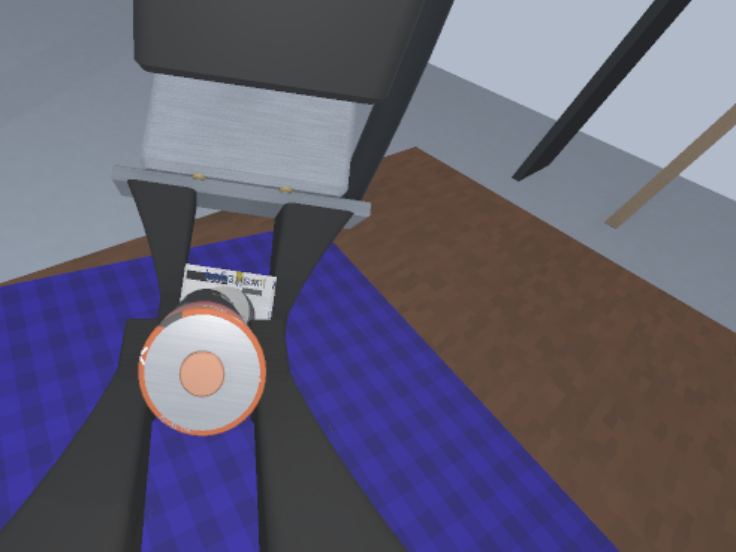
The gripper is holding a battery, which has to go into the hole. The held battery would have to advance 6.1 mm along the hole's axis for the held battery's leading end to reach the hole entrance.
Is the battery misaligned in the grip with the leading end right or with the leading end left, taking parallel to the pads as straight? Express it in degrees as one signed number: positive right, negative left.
-1

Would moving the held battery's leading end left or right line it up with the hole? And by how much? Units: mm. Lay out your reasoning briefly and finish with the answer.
Leading end at (205, 319), hole at (224, 317)
Gap along the axis ≈ 6.1 mm
Pushed straight in, it lands at (206, 317)
Its miss has a component of 18.0 px left
Scale that way ≈ 2.83 px/mm
Offset = 18.0 / 2.83 = 6.4 mm
So: 6.4 mm right

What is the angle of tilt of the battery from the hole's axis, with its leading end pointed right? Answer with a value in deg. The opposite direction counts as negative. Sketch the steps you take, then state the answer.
Leading end at (205, 319)
50 mm back along its center line: (203, 348)
If it were straight, that would be at (203, 348)
The difference has a component of 0.0 px left
At about 4.7 px/mm, that's 0.0 / 4.7 = 0.0 mm
Its rear end leans asin(0.0 / 50) = 0° that way
So: 0
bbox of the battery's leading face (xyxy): [174, 288, 236, 350]
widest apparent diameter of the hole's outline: 63 px
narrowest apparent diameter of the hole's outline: 62 px
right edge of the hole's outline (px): (255, 317)
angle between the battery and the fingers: 49 degrees
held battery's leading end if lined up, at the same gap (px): (224, 319)
